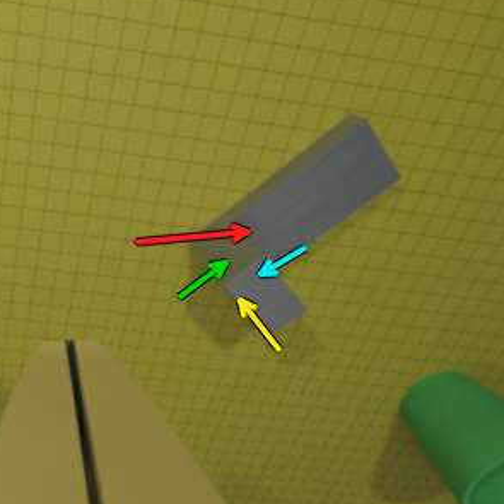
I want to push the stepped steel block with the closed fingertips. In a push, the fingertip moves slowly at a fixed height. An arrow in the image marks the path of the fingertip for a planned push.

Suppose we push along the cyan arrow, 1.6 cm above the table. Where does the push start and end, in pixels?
From [304, 248] to [260, 274]

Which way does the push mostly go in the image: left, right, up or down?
left

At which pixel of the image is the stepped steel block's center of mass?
[273, 237]

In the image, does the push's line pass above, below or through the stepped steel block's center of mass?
Below it

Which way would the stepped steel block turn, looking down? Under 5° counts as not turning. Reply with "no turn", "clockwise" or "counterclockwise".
clockwise
